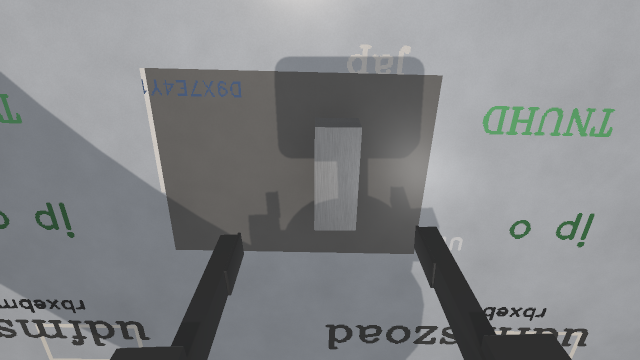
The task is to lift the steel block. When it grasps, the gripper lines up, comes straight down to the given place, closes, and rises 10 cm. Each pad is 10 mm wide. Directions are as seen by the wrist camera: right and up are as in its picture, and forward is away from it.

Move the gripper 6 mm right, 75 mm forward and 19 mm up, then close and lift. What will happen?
The fingers miss it, and close on air.
